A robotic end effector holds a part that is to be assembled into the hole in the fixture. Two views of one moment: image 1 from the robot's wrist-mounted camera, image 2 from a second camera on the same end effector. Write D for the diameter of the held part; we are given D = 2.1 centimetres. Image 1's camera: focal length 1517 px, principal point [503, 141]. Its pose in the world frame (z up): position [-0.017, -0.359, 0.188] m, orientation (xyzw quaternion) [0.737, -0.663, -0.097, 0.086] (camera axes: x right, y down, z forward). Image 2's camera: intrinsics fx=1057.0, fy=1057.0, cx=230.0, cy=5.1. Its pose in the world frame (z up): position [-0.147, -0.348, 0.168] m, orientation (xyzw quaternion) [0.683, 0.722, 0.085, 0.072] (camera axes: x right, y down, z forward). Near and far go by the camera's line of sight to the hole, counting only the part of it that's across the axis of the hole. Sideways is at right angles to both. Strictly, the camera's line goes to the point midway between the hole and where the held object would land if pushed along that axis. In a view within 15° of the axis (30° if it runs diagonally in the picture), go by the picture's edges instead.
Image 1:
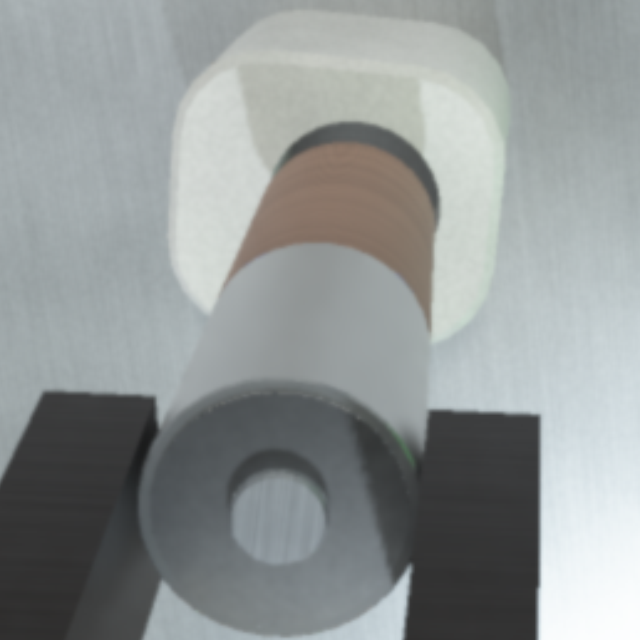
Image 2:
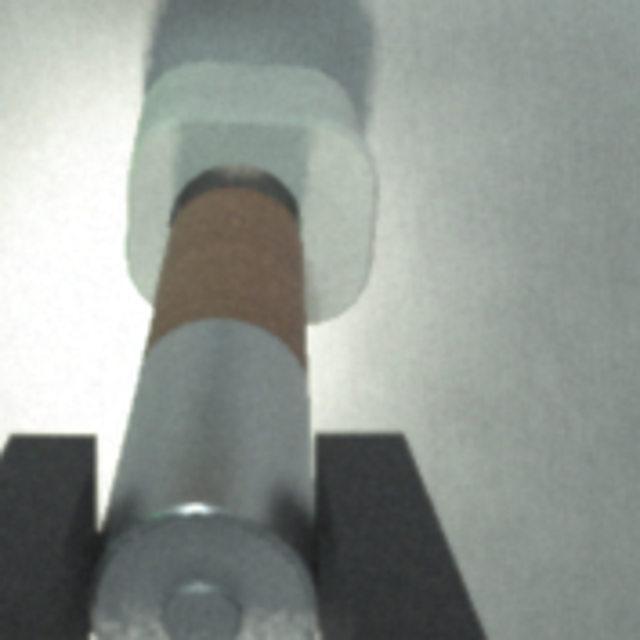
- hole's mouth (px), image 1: [353, 205]
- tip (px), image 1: [346, 227]
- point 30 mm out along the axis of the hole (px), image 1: [317, 291]
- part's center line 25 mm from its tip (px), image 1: [329, 300]
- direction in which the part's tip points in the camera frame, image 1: [-0.03, -0.24, 0.97]
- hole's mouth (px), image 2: [235, 226]
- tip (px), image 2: [235, 249]
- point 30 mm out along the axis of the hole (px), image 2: [239, 321]
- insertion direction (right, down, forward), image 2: [-0.01, -0.22, 0.98]
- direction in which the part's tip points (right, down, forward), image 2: [0.05, -0.24, 0.97]
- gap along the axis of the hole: 0.0085 m
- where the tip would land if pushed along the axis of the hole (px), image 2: [234, 225]
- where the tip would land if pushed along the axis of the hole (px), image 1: [355, 206]

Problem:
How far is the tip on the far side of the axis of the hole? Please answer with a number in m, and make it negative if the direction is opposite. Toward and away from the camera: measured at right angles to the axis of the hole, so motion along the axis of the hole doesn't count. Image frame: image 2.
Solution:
-0.0001

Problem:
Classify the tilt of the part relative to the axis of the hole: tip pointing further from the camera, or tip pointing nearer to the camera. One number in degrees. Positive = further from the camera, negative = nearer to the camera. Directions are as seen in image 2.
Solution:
-1

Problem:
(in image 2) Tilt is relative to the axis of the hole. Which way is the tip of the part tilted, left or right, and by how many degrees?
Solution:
Right, 3 degrees

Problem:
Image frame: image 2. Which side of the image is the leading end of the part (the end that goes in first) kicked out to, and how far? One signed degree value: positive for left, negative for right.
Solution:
-3°

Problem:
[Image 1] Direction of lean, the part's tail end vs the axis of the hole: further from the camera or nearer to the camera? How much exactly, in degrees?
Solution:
2° nearer
